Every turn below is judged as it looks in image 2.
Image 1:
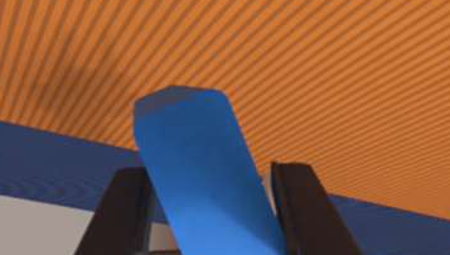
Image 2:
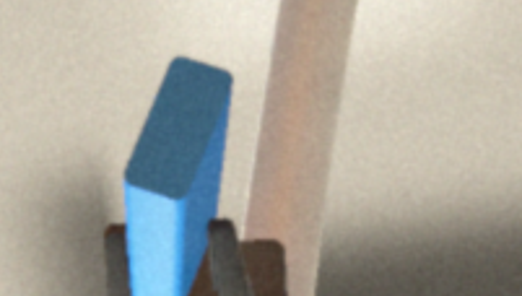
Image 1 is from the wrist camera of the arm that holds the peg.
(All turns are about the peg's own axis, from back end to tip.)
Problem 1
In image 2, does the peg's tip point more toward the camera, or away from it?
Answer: toward

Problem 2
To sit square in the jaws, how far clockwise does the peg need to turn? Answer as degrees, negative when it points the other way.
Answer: -20.4

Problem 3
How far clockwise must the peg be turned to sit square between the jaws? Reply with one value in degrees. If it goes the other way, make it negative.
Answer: -20.4
